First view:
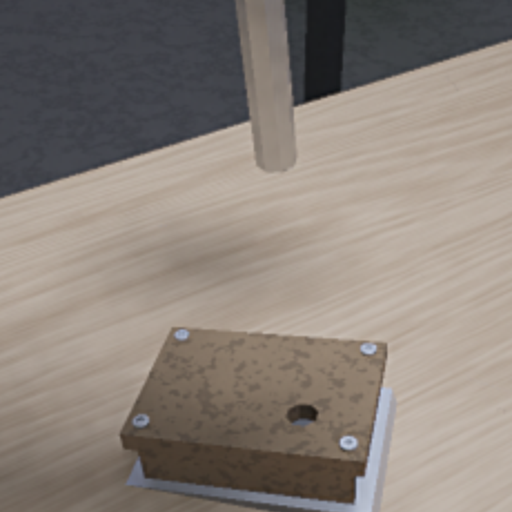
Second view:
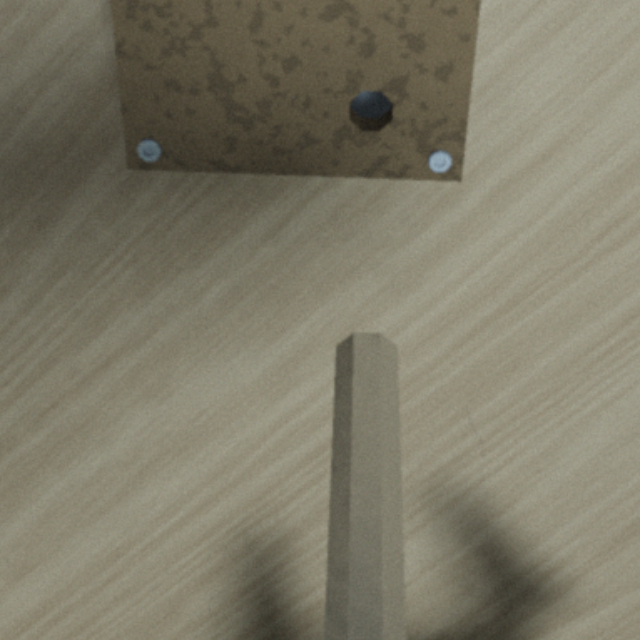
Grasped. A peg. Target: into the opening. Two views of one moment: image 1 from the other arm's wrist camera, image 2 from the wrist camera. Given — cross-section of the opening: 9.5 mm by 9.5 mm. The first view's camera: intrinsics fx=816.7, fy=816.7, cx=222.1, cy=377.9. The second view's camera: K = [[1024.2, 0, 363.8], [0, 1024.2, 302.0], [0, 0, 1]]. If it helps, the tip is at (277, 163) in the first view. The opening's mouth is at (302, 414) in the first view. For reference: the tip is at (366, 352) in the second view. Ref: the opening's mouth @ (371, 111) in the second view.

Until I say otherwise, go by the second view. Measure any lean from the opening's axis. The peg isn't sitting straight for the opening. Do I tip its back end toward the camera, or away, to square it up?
Toward
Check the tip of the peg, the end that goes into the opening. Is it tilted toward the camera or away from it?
Toward the camera
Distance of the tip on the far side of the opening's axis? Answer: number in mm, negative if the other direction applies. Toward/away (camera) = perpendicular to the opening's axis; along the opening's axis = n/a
1.5
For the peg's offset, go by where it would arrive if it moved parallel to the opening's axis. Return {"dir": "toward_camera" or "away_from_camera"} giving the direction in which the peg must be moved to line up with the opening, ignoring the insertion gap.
{"dir": "toward_camera"}
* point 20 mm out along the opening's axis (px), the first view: (298, 365)
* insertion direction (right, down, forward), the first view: [0.12, 0.75, 0.65]
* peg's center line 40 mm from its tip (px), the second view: (365, 571)
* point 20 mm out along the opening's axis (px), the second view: (371, 152)
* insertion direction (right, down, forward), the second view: [0.00, -0.57, 0.82]
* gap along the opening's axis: 84.7 mm
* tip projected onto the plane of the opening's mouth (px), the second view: (366, 117)
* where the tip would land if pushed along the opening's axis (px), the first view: (297, 418)
